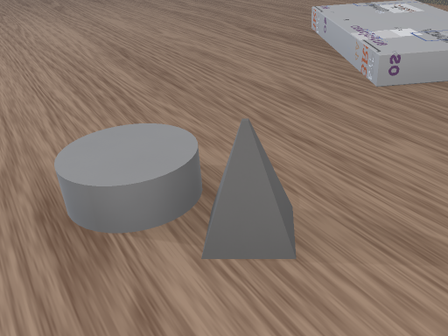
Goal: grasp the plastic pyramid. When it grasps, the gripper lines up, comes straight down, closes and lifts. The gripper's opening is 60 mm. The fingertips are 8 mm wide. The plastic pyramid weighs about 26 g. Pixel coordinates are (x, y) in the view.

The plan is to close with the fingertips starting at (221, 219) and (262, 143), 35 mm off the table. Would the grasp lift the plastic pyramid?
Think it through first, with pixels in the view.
Way in: clear.
The fingers overlap it by 18 mm from their tips.
Width at the pads: 15 mm
Once gripped, the pads press on it about 20° from head-on.
Weight: about 26 g
Center of mass: (249, 204), 2 mm horizontally from the middle of where it's gripped
The pads can hold that.
Answer: Yes
